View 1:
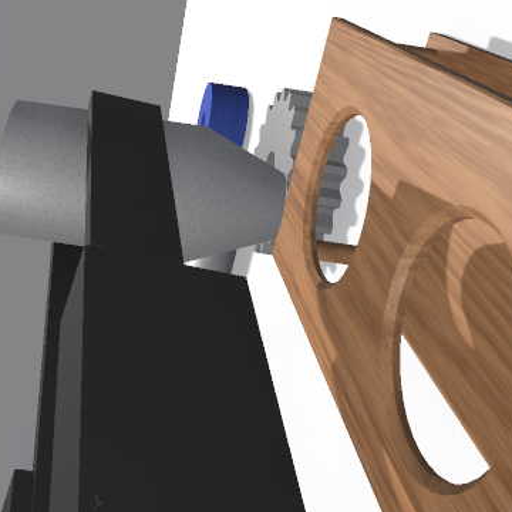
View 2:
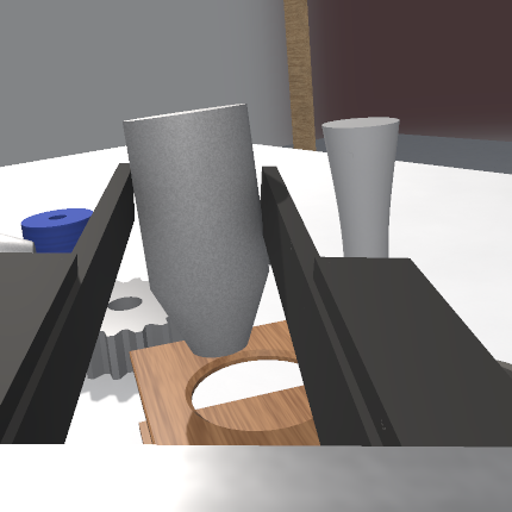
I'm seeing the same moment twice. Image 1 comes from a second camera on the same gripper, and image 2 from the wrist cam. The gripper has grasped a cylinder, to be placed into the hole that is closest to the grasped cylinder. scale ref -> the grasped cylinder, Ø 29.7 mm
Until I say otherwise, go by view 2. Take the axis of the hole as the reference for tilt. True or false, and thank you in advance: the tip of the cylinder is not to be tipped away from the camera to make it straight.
False
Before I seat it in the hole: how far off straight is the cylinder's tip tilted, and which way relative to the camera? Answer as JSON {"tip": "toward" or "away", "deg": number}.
{"tip": "toward", "deg": 4}
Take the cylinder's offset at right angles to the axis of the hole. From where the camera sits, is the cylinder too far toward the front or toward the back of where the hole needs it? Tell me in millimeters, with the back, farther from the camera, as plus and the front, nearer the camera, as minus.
+7.7 mm
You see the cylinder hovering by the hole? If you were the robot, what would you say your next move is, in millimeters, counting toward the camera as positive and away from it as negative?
+7.7 mm
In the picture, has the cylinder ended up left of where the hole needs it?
Yes
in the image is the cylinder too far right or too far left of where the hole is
too far left
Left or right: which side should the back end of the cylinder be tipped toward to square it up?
Right
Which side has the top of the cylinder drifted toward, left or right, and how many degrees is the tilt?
Left, 3°
